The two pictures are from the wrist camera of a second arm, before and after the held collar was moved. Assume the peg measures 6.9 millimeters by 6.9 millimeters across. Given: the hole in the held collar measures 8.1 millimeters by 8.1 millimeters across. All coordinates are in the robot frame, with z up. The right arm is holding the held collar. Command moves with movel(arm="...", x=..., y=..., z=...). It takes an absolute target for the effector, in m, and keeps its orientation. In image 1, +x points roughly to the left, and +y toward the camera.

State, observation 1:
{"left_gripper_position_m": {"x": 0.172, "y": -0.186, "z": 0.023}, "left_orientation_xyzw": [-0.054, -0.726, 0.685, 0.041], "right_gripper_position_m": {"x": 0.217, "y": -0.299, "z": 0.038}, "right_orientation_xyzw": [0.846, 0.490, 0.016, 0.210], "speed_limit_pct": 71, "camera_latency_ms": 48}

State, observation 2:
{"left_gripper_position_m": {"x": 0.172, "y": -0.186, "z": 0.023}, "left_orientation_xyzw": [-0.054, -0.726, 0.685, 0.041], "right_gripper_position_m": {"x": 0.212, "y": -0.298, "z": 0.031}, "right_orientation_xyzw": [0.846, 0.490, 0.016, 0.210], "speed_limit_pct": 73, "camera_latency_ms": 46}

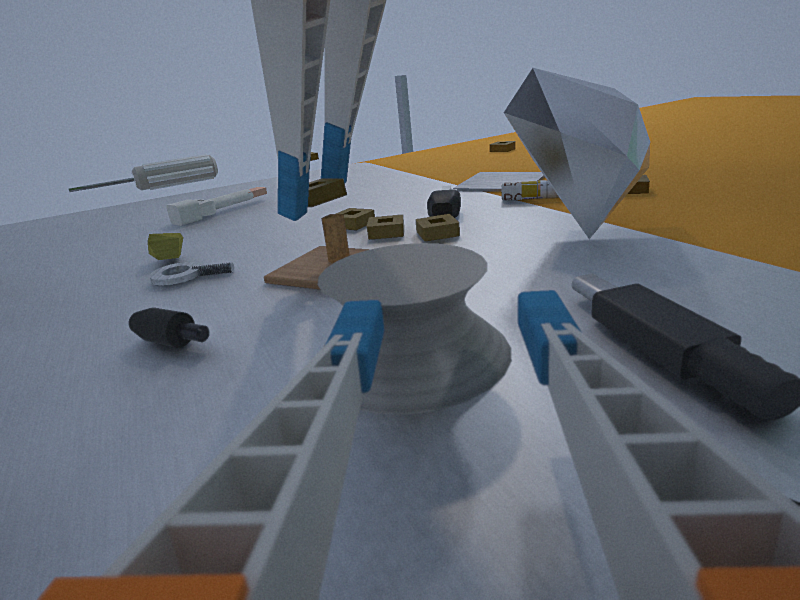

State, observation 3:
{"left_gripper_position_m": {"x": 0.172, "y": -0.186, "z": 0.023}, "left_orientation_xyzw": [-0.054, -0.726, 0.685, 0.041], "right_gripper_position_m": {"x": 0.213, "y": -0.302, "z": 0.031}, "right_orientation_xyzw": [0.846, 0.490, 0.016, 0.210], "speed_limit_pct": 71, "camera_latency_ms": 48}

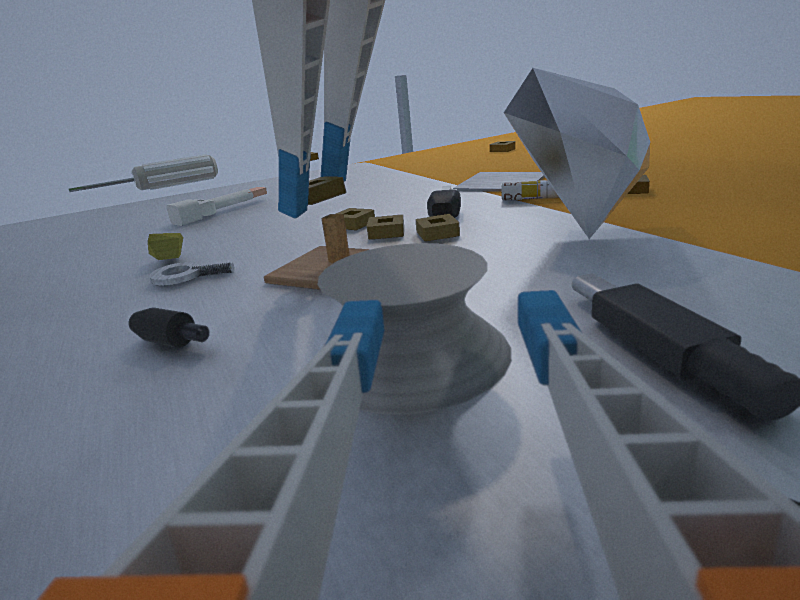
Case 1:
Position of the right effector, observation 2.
{"x": 0.212, "y": -0.298, "z": 0.031}
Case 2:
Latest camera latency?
48 ms
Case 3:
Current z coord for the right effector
0.031 m
